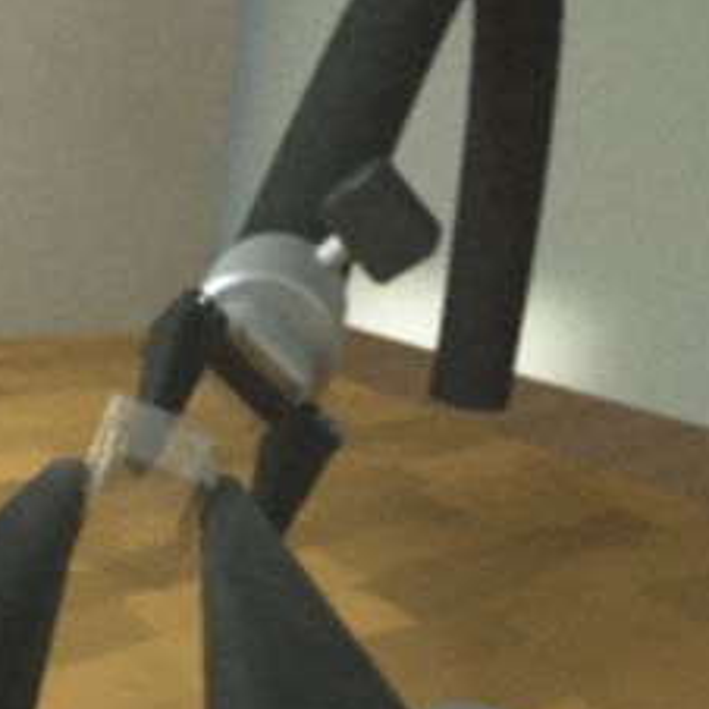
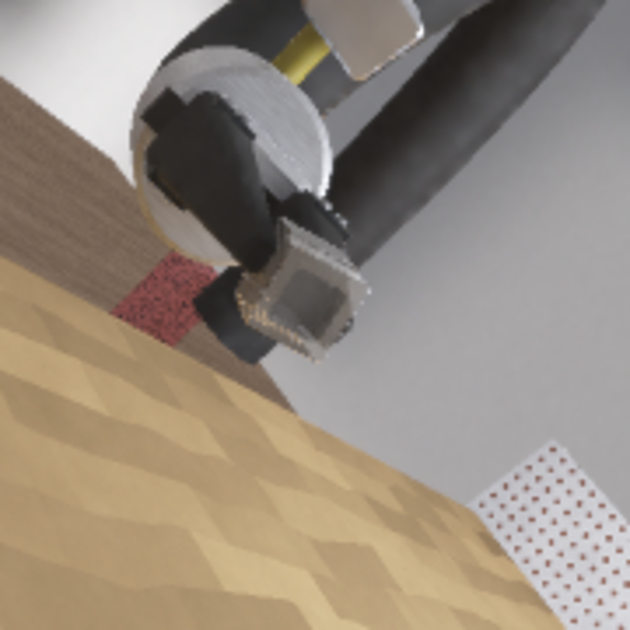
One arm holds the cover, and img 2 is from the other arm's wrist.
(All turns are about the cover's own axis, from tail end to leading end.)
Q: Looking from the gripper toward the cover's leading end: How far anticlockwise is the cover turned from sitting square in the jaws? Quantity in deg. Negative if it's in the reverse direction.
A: -15

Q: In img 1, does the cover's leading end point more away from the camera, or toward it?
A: Away

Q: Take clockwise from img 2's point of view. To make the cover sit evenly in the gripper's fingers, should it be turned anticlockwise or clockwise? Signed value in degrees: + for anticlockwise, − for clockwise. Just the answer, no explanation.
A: -15
